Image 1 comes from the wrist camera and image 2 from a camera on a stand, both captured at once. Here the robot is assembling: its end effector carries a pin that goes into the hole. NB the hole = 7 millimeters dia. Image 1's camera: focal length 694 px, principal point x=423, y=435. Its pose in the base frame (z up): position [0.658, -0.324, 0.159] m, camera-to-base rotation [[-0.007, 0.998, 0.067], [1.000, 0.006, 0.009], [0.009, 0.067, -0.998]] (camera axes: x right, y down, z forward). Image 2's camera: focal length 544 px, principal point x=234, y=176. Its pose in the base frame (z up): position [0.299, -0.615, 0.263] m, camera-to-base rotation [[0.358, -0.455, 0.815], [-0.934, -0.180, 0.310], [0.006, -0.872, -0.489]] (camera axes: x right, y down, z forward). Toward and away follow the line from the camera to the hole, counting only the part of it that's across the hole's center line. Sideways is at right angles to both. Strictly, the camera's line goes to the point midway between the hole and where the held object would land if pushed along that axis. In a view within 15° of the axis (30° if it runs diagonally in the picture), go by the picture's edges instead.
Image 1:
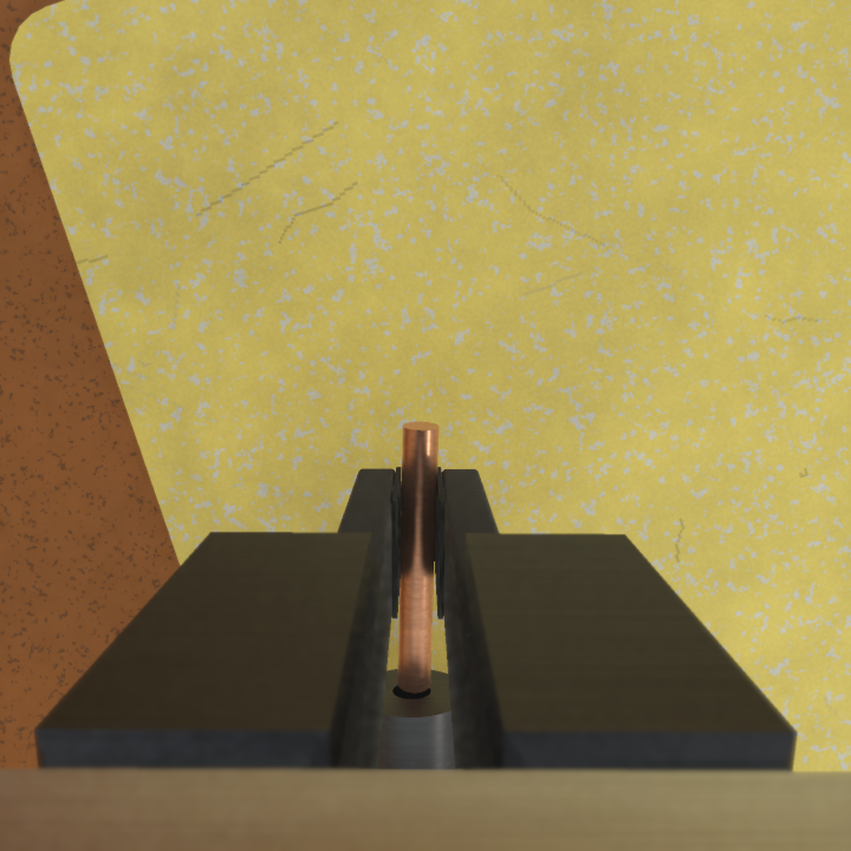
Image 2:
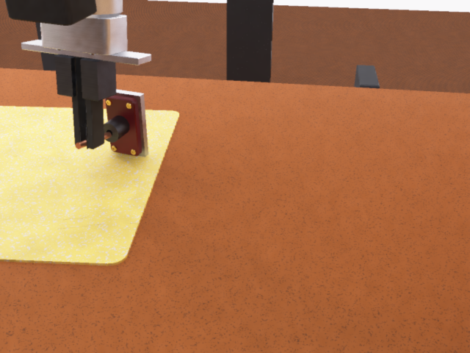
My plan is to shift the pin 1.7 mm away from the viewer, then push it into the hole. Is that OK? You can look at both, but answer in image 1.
Not yet. That move goes the wrong way. Swing the pin's tail end 11.1° away from the viewer, pivoting on its leading end. Shift the pin 1.7 mm toward the viewer. Then guide it straight in.
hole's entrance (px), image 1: x=411, y=690
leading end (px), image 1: x=414, y=682
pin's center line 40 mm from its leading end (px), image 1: x=419, y=476
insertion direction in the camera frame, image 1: [-0.01, 1.00, 0.07]
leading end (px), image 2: x=108, y=134
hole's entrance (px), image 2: x=109, y=133
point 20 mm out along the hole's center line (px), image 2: x=98, y=141
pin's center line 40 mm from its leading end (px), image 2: x=84, y=143
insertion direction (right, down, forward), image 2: [0.36, -0.46, 0.82]
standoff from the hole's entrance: 0.7 mm
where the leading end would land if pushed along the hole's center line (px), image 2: x=109, y=134
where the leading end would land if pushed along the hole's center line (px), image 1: x=414, y=686
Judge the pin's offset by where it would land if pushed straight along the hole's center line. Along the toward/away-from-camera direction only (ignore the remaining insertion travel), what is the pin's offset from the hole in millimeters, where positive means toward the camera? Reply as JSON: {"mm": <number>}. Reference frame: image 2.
{"mm": -1.4}
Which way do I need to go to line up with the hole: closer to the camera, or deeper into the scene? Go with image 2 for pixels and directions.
Closer to the camera.
